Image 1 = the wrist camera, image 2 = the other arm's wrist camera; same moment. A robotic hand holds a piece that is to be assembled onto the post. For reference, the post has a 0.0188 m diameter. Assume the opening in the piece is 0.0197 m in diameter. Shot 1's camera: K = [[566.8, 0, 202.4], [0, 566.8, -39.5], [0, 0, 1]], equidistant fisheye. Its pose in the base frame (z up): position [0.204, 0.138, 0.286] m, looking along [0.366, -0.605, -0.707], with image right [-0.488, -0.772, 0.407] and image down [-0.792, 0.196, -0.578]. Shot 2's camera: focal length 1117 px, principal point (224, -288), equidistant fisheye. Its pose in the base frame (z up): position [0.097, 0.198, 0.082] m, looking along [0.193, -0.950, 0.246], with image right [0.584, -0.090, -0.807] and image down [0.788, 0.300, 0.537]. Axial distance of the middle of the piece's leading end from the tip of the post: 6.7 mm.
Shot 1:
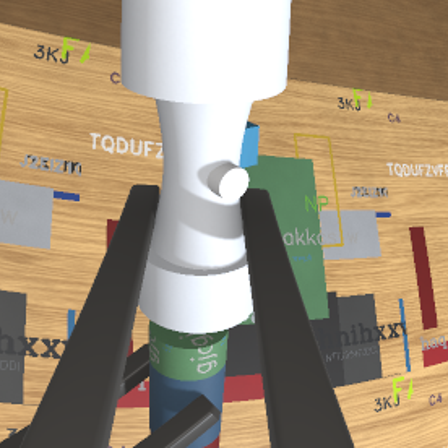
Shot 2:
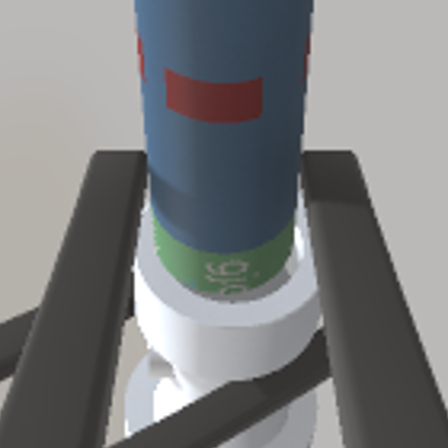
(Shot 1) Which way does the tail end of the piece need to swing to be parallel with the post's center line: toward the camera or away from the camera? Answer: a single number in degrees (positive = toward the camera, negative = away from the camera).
-2
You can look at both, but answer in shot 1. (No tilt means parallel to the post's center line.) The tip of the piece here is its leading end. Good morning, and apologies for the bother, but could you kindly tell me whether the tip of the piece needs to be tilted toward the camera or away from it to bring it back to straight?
Toward
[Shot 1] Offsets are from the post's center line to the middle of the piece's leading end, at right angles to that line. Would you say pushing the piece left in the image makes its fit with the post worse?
No
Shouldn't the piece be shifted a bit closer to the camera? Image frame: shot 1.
Yes
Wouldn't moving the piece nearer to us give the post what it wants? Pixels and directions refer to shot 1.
Yes
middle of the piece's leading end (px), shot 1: (196, 298)
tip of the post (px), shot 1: (188, 325)
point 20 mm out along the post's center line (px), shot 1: (191, 256)
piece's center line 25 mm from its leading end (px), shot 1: (199, 209)
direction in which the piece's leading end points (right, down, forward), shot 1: [-0.03, 1.00, 0.03]
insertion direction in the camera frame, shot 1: [-0.04, 1.00, -0.01]
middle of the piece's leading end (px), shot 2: (232, 244)
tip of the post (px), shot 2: (223, 235)
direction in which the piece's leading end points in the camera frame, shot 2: [0.03, -0.87, -0.49]
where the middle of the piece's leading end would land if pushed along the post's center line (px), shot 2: (232, 219)
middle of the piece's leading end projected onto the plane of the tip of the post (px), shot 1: (195, 320)
